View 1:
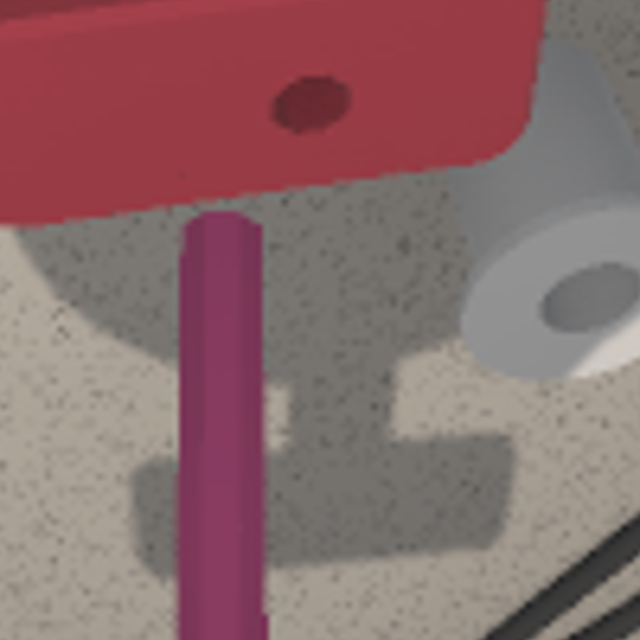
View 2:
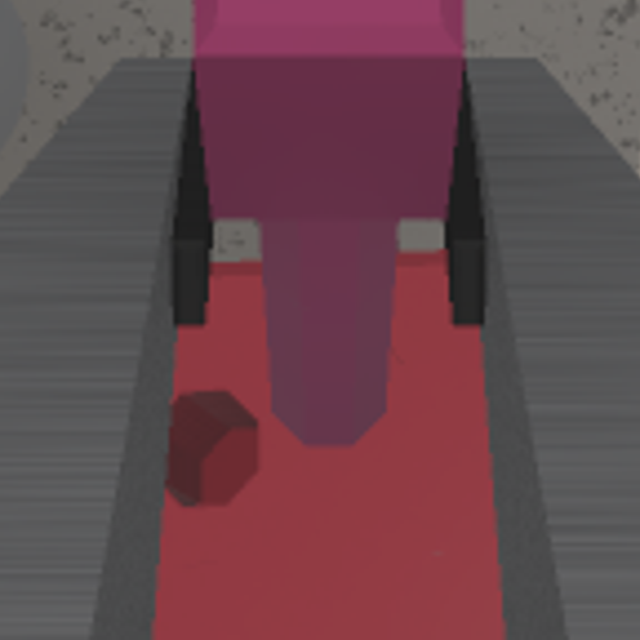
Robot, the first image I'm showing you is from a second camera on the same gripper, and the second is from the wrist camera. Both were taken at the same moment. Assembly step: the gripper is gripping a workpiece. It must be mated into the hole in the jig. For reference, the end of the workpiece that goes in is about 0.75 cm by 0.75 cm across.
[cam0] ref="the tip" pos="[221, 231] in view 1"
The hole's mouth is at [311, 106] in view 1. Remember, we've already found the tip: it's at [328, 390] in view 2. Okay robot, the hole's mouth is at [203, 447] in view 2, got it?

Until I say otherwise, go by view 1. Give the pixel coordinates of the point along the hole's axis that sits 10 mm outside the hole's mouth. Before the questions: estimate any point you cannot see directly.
[333, 180]
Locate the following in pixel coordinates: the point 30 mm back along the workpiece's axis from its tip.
[221, 519]
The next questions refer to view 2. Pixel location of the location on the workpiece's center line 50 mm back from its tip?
[328, 139]
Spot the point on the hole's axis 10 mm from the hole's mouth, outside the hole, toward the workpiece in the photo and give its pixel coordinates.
[172, 425]
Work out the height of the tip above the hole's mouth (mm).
13.3 mm
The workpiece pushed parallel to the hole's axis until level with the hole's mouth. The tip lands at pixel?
[361, 421]
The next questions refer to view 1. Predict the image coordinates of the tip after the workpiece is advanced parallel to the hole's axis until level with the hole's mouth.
[198, 130]
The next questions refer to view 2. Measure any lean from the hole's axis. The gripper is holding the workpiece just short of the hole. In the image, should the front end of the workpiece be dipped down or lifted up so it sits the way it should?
up
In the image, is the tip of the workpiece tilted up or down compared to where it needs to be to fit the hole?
down
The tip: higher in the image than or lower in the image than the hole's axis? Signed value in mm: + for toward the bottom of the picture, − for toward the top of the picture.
-1.5
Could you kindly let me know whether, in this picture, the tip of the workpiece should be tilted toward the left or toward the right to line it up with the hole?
The tip should be tilted toward the right.
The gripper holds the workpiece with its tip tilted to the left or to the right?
The tip is tilted to the left.
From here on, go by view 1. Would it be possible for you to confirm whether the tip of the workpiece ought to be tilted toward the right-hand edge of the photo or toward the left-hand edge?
It ought to be tilted toward the left-hand edge.
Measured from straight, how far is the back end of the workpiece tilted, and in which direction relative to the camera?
3°, away from the camera
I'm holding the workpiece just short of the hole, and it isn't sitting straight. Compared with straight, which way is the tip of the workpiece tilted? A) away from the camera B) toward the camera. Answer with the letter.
B
